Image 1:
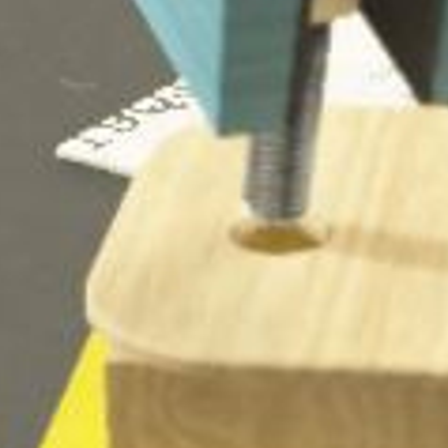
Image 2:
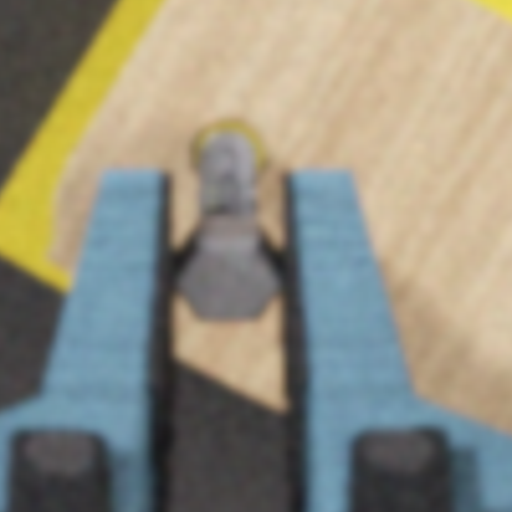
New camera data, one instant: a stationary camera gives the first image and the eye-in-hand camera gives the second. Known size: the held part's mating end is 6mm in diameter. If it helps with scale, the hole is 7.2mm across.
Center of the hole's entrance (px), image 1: (281, 232)
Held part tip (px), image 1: (275, 204)
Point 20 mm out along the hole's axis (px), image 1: (274, 9)
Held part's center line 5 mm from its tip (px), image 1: (281, 157)
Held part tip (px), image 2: (227, 152)
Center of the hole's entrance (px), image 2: (229, 155)
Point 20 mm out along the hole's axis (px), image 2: (225, 196)
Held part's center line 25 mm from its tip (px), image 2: (228, 272)
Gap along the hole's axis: 2 mm
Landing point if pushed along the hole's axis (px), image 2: (227, 148)
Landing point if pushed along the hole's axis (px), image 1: (276, 229)
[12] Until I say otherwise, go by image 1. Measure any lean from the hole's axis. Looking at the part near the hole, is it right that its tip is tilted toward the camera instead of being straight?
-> No
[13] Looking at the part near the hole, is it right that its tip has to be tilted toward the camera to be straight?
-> Yes
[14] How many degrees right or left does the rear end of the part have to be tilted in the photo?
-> 7° left.
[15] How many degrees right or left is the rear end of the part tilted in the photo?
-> 7° right.
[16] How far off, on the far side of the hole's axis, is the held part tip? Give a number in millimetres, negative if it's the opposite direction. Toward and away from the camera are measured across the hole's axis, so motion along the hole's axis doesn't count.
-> 1
